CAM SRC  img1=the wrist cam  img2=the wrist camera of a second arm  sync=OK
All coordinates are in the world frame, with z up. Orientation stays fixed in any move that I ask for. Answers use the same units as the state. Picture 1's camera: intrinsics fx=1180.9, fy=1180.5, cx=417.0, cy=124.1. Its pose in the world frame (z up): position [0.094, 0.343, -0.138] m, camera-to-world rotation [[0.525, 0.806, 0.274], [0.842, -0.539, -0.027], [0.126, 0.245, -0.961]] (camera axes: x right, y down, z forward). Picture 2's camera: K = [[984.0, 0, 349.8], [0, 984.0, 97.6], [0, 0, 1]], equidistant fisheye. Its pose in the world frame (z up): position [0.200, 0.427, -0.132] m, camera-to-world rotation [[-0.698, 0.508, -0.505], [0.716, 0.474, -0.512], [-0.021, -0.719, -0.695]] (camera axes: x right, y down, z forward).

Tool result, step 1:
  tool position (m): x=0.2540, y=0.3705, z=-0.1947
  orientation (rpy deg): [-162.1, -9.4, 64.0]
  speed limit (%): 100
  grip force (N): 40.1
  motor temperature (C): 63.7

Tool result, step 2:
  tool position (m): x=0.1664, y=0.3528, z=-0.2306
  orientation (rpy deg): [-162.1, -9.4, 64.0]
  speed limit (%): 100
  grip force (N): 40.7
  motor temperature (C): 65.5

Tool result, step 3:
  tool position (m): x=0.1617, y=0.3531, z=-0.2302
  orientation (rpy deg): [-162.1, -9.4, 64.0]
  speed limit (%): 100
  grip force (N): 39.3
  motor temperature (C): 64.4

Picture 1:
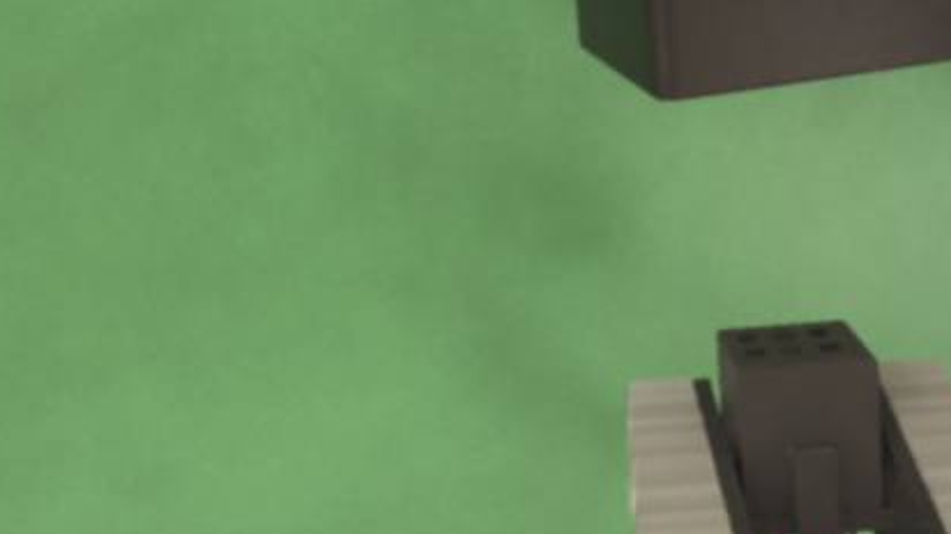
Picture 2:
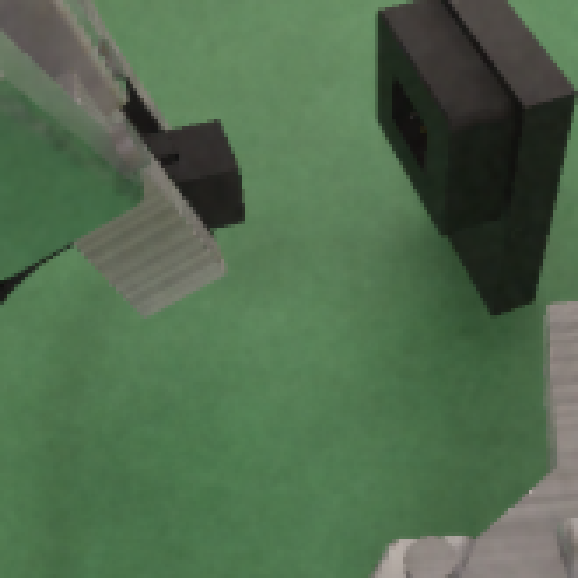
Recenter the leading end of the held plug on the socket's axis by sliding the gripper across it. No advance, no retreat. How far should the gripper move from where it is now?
x=-0.0004, y=-0.0008, z=-0.0017
